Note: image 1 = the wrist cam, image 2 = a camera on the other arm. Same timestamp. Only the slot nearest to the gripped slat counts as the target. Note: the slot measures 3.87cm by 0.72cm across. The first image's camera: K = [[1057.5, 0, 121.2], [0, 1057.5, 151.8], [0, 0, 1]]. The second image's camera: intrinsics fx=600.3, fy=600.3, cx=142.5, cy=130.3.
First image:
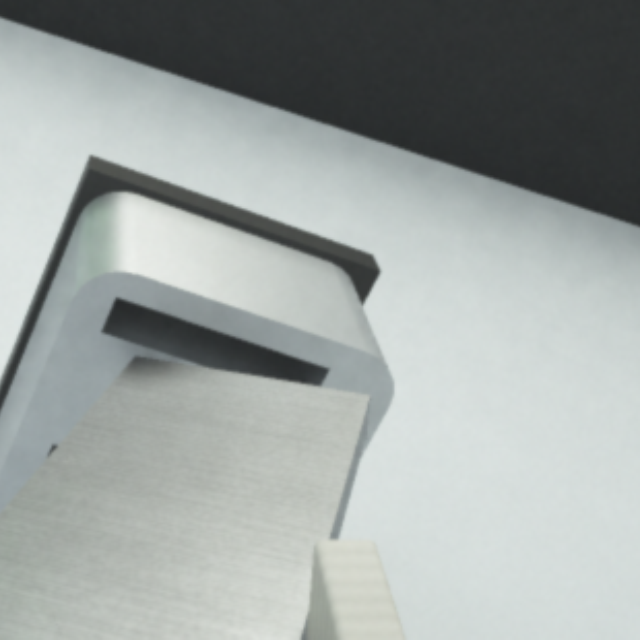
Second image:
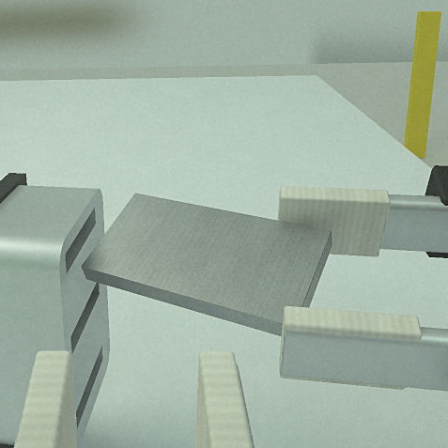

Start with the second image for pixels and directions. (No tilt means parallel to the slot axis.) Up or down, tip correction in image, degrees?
Down 9°
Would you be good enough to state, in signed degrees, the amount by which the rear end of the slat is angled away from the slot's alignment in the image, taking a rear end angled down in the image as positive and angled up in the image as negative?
+9°
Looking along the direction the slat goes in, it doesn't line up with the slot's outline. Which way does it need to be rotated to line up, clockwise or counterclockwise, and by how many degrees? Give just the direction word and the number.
clockwise 21
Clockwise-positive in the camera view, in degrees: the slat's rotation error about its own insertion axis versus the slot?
-21°
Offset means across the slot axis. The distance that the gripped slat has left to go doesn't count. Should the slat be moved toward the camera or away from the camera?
toward the camera
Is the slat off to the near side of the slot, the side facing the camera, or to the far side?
far
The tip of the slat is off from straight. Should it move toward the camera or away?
toward
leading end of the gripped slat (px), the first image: (247, 393)
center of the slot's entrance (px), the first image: (216, 350)
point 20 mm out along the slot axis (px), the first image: (227, 422)
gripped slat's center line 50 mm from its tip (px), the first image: (150, 569)
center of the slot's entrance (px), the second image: (81, 237)
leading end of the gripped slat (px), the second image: (111, 233)
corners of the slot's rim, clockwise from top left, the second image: (94, 206), (95, 223), (66, 274), (65, 254)
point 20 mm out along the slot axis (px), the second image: (136, 241)
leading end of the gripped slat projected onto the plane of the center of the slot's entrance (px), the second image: (85, 232)
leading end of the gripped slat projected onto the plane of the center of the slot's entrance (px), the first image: (241, 359)
